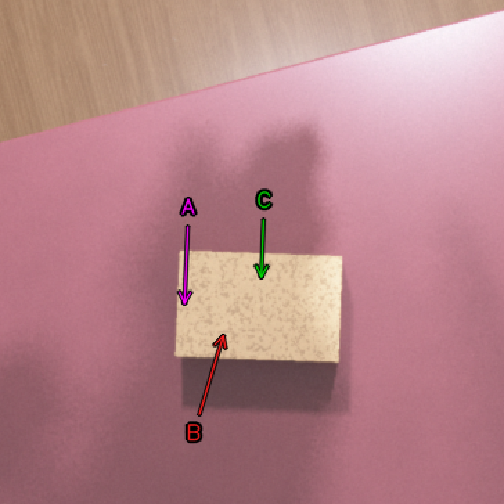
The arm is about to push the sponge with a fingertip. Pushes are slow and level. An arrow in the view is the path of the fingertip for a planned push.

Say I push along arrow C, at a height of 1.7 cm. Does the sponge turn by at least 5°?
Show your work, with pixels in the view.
The push goes from [263, 219] to [261, 277].
In the view, it goes mostly down.
The center of mass is at [260, 307].
The push's line passes through the center of mass.
Pushing down, through the center of mass, slides it with almost no turn.
Answer: No
